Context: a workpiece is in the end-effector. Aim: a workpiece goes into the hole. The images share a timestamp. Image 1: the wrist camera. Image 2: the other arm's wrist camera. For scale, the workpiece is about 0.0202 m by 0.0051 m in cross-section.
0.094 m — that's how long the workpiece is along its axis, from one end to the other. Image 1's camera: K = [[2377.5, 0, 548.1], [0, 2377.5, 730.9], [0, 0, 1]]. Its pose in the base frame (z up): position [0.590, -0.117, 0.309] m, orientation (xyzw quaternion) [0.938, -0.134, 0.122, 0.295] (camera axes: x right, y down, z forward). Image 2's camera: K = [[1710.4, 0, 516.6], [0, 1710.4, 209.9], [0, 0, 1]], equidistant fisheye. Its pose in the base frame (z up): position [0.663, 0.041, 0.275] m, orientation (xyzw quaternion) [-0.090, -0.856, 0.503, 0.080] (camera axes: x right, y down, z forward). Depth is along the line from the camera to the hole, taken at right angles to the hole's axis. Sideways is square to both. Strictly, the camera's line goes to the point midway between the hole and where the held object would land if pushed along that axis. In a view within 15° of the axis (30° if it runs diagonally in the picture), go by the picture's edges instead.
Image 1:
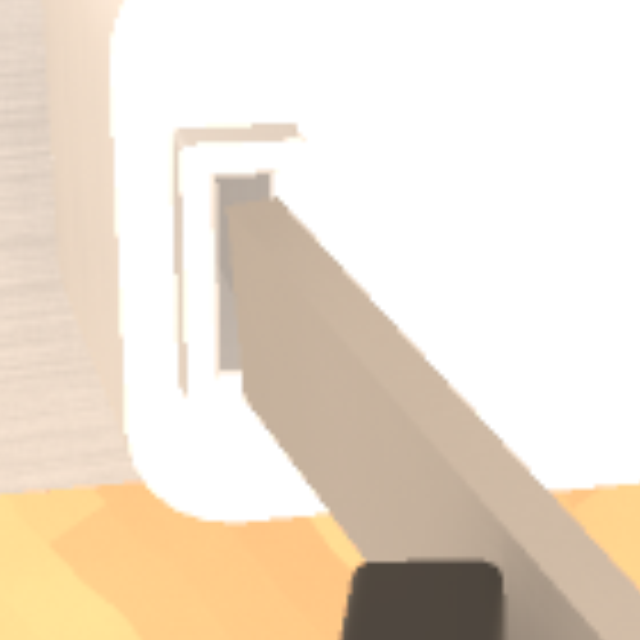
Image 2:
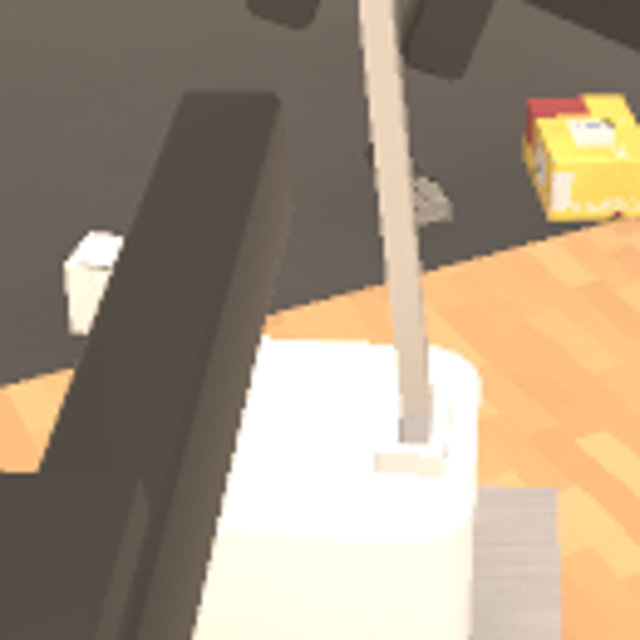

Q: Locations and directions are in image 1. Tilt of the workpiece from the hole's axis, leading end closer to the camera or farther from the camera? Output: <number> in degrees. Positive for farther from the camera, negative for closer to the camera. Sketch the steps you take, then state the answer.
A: Leading end at x=260, y=299
50 mm back along its center line: x=452, y=531
If it were straight, that would be at x=391, y=533
The difference has a component of 30.0 px farther from the camera
At about 10.57 px/mm, that's 30.0 / 10.57 = 2.8 mm
Its back end leans asin(2.8 / 50) = 3° that way, so its leading end points closer to the camera
Answer: -3

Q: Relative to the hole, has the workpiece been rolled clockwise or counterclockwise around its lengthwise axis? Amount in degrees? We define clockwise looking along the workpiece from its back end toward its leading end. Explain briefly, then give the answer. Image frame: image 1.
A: Across its leading end, its midline runs from x=234, y=303 to x=285, y=294
Matched to the hole, that would run from x=234, y=302 to x=285, y=296
So it's rolled about 4° counterclockwise
Answer: Counterclockwise, 4°

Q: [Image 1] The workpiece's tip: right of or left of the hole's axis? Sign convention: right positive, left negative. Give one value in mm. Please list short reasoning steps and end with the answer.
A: Leading end at x=260, y=299, hole at x=247, y=278
Gap along the axis ≈ 5.9 mm
Pushed straight in, it lands at x=247, y=276
Its miss has a component of 0.9 px right
Scale that way ≈ 10.08 px/mm
Offset = 0.9 / 10.08 = 0.1 mm
Answer: 0.1

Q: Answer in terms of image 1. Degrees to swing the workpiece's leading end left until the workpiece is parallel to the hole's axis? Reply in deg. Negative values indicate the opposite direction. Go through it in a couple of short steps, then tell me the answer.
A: Leading end at x=260, y=299
50 mm back along its center line: x=452, y=531
If it were straight, that would be at x=391, y=533
The difference has a component of 53.8 px right
At about 12.35 px/mm, that's 53.8 / 12.35 = 4.4 mm
Its back end leans asin(4.4 / 50) = 5° that way, so its leading end points left
Answer: -5

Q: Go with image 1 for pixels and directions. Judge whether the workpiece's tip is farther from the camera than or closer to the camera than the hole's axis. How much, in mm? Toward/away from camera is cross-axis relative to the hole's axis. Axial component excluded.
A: Closer, 0.1 mm
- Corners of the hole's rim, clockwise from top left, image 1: x=217, y=179, x=273, y=176, x=275, y=372, x=221, y=376
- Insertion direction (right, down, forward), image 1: [-0.31, -0.52, 0.80]
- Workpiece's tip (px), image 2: x=415, y=384
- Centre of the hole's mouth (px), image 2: x=415, y=409
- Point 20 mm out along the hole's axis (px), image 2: x=417, y=319
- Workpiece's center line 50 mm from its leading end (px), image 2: x=391, y=140
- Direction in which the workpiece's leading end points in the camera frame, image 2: [0.06, 0.88, 0.47]
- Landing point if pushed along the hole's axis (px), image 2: x=415, y=410
